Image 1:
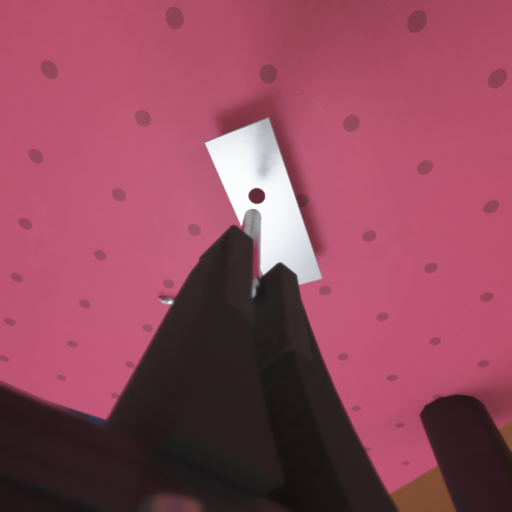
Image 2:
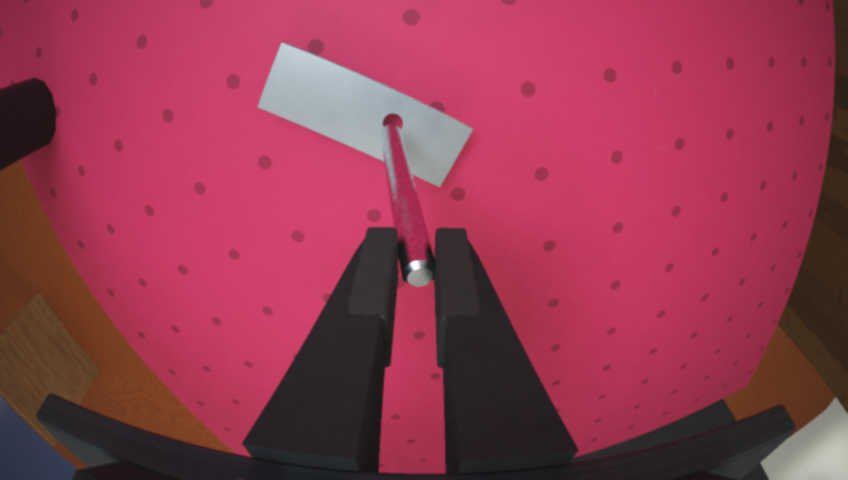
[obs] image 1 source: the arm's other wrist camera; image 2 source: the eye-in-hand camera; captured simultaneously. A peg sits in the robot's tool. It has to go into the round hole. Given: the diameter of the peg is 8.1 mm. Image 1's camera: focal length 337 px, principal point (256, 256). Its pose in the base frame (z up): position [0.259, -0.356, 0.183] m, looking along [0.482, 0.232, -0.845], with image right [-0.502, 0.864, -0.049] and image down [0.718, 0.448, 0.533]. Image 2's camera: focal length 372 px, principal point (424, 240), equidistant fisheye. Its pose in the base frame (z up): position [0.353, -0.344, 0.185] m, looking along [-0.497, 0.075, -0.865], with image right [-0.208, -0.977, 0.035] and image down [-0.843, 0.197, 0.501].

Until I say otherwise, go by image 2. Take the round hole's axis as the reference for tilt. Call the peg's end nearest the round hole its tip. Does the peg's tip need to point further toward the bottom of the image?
Yes

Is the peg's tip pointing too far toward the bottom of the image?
No

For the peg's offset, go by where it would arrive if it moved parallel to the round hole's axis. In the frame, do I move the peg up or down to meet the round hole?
down

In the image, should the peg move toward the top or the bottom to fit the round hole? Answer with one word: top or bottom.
bottom

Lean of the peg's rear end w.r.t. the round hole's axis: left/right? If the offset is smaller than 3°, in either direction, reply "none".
right

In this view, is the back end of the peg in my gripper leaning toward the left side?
No
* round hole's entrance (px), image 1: (256, 196)
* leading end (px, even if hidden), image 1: (252, 216)
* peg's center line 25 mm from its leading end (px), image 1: (250, 231)
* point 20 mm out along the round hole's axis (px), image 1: (254, 212)
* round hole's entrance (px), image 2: (392, 123)
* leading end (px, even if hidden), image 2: (390, 132)
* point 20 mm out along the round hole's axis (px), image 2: (390, 133)
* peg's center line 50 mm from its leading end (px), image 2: (405, 204)
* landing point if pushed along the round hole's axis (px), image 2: (393, 120)
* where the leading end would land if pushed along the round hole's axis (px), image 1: (255, 197)
